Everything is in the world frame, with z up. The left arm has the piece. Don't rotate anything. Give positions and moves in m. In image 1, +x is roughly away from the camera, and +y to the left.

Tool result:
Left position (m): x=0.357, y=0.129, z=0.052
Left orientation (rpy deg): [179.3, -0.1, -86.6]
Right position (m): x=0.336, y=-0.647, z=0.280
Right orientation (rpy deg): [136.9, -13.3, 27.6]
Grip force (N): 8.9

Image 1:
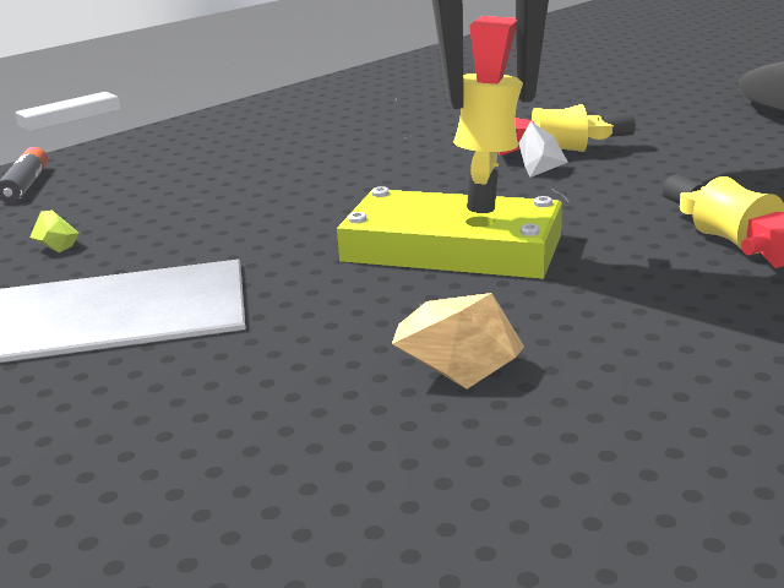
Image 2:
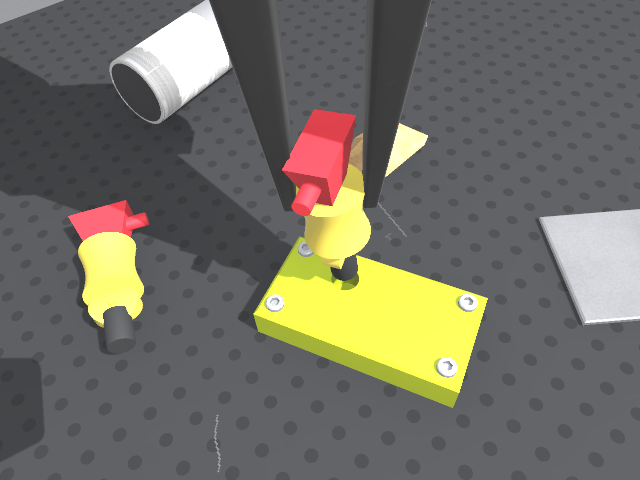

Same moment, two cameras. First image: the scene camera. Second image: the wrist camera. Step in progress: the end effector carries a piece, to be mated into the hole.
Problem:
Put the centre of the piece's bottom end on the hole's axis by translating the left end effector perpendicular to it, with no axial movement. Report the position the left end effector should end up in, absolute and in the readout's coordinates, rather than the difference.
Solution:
x=0.357, y=0.129, z=0.052

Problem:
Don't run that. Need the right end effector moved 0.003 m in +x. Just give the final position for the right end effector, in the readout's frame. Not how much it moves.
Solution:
x=0.339, y=-0.647, z=0.280
